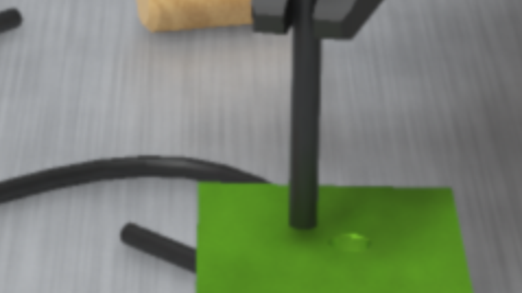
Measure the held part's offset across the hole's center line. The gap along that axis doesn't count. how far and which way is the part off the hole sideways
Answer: 8.4 mm left
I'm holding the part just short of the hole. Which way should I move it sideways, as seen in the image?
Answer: Right.
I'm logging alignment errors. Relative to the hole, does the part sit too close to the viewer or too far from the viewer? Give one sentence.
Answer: It sits too far from the viewer.
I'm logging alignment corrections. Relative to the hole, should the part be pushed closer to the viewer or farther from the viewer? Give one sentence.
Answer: It should be pushed closer to the viewer.
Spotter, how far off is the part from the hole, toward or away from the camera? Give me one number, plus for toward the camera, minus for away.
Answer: -4.4 mm
